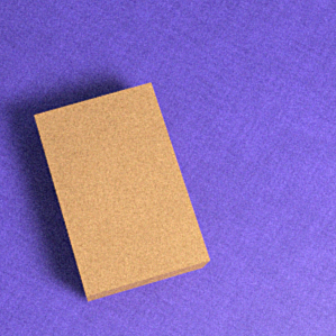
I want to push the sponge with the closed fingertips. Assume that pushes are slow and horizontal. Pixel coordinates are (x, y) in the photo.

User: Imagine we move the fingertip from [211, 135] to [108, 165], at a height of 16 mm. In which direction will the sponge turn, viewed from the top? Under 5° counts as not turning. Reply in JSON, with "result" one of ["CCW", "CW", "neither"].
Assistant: {"result": "CCW"}
